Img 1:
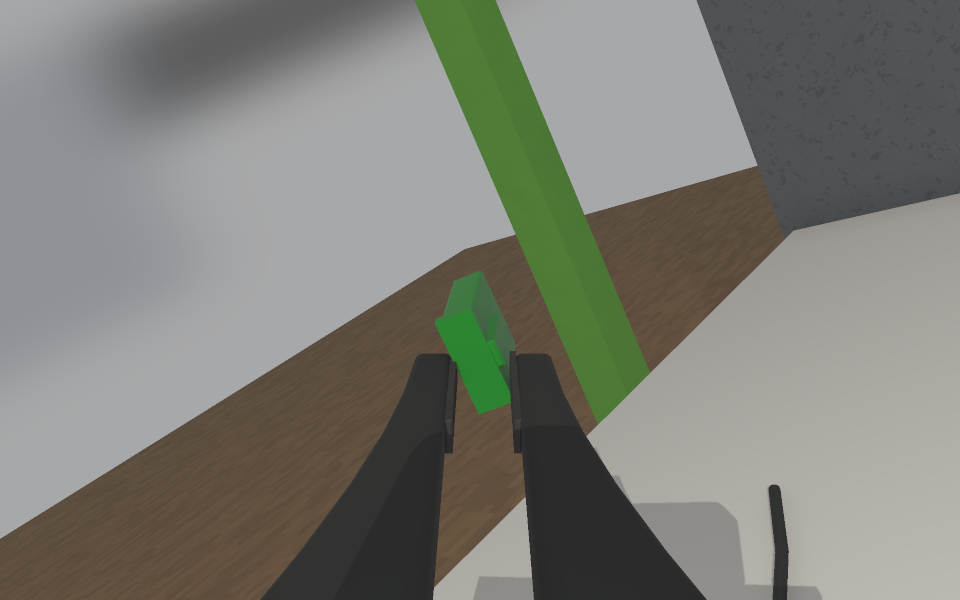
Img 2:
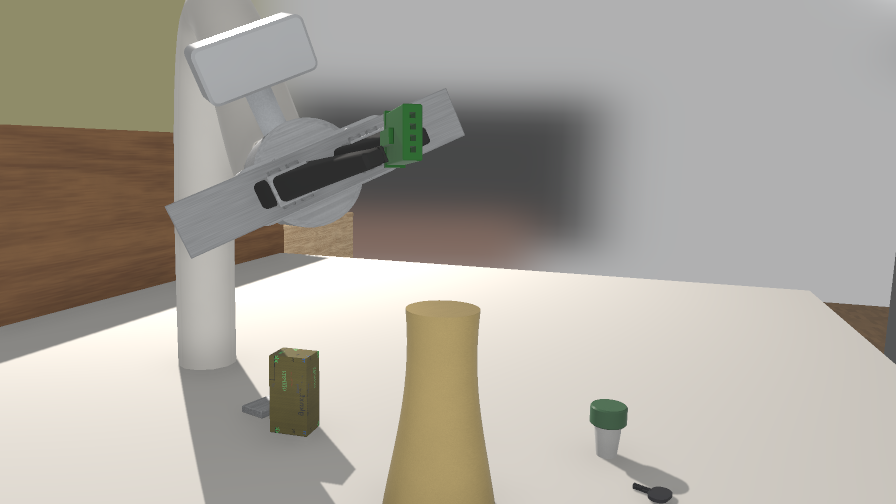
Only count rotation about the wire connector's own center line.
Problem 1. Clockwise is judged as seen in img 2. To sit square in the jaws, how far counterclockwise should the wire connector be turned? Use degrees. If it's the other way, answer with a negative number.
24.1
